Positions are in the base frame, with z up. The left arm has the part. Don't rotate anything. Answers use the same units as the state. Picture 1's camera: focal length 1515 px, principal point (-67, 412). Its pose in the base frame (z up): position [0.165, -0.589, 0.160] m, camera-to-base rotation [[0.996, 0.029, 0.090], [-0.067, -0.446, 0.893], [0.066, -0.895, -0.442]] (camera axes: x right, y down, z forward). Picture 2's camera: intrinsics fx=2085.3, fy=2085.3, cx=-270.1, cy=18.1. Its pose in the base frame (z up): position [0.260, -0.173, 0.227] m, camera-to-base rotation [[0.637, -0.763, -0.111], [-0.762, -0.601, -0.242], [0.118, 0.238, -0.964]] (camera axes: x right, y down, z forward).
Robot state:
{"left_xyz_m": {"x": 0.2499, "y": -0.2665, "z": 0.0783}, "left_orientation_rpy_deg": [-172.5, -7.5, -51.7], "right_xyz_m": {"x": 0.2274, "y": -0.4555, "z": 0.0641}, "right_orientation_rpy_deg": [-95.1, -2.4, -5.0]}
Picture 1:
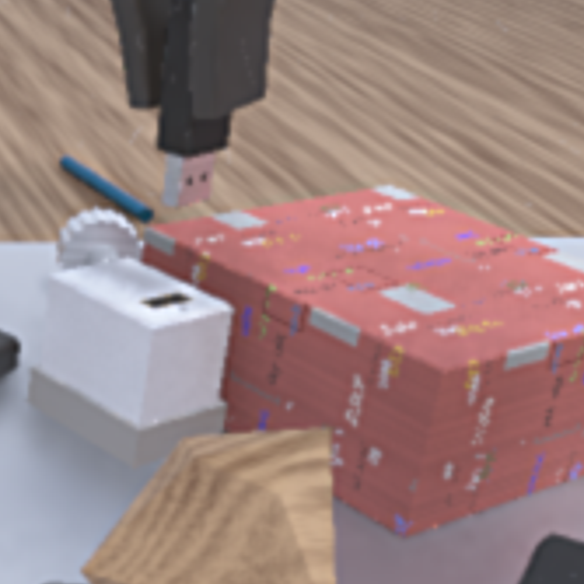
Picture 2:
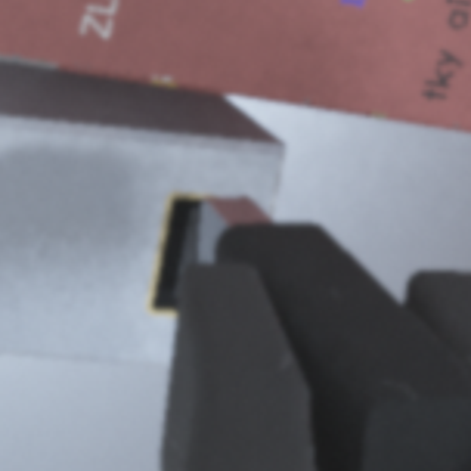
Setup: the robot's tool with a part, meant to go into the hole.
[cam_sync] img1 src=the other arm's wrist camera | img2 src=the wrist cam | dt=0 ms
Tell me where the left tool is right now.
{"x": 0.2499, "y": -0.2665, "z": 0.0783}
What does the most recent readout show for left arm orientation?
[-172.5, -7.5, -51.7]
